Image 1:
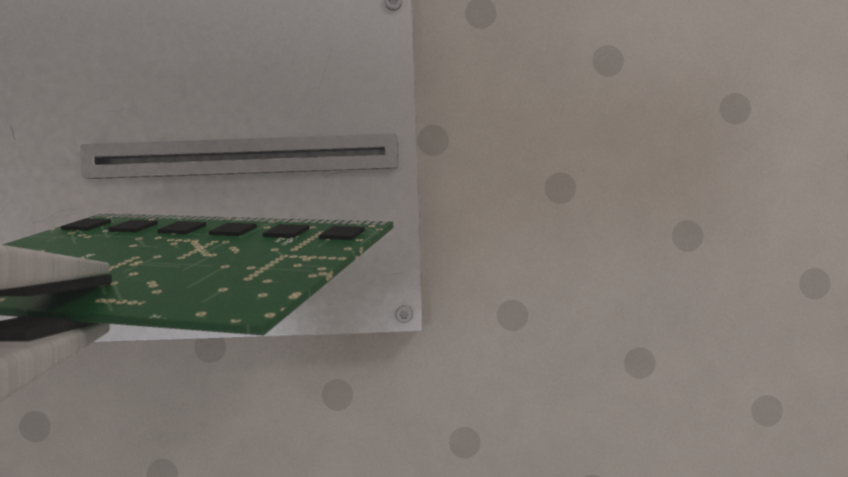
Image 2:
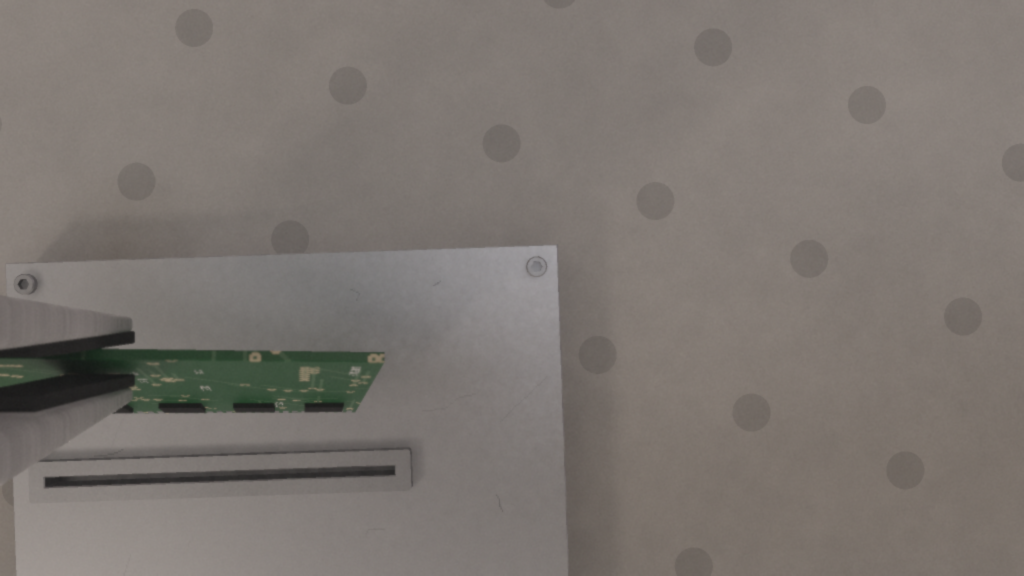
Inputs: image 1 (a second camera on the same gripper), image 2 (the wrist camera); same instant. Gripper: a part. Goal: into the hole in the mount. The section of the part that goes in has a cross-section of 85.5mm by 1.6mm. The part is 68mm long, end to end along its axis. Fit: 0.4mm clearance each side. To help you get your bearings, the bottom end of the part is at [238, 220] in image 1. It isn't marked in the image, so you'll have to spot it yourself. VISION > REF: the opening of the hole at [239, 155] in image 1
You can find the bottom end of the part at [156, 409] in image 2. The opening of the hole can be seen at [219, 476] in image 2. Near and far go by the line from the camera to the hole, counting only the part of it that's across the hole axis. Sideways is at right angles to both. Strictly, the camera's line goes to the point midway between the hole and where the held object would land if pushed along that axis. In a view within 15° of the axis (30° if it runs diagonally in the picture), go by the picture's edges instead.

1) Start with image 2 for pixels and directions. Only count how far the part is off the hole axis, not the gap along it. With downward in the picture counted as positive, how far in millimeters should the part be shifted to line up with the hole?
+20.3 mm

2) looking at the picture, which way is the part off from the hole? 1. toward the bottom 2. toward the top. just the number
2

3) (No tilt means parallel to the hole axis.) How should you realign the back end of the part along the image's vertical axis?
Tilt it down

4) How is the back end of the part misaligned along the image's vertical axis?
Tilted up

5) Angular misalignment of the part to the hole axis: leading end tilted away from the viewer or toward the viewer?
away

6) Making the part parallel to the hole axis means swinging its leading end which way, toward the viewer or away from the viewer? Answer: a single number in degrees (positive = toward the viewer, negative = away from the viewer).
20

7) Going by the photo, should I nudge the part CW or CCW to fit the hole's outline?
Nudge it 2° CCW.

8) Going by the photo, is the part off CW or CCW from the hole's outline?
It's off 2° CW.

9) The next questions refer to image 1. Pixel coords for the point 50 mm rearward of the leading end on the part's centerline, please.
[107, 279]

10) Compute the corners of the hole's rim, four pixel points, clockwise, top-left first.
[98, 156], [379, 147], [379, 154], [98, 164]

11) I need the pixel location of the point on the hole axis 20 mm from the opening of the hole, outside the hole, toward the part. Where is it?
[218, 146]

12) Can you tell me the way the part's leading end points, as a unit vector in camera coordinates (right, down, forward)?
[0.25, -0.26, 0.93]

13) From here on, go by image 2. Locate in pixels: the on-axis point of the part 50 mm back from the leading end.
[104, 374]

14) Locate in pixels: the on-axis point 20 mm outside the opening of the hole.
[186, 497]

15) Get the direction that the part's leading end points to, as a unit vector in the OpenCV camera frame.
[-0.25, 0.26, 0.93]

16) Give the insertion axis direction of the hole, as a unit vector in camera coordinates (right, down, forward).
[0.00, 0.00, 1.00]

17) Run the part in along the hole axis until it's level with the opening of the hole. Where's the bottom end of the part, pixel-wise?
[195, 396]

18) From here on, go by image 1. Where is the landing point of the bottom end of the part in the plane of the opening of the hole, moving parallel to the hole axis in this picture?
[259, 222]
